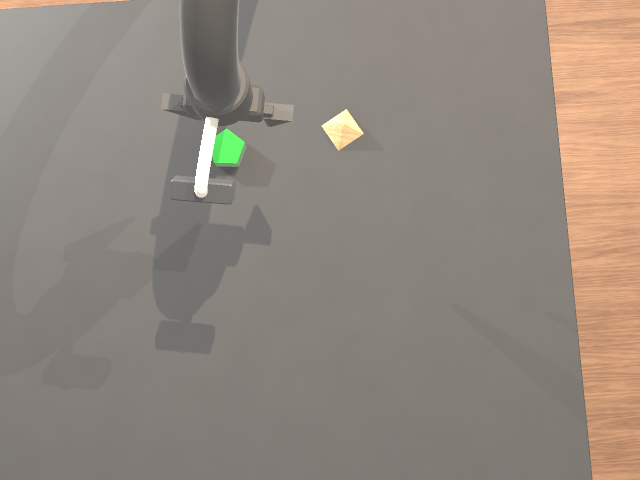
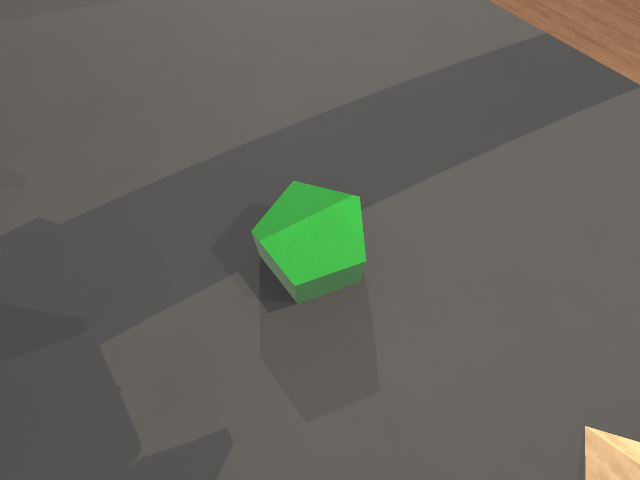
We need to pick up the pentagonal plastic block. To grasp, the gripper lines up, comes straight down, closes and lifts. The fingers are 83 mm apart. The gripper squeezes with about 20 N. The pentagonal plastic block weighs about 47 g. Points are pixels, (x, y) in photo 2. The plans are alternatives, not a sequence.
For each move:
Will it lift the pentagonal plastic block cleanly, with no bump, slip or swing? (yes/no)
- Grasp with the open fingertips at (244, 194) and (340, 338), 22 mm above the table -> yes
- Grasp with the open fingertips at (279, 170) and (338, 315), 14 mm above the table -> yes
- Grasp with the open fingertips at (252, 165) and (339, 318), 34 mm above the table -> no
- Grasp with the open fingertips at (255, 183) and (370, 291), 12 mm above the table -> yes
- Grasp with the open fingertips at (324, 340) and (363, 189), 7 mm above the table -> yes
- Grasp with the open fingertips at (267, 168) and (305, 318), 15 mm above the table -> yes
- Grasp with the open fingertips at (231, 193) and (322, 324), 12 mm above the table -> yes
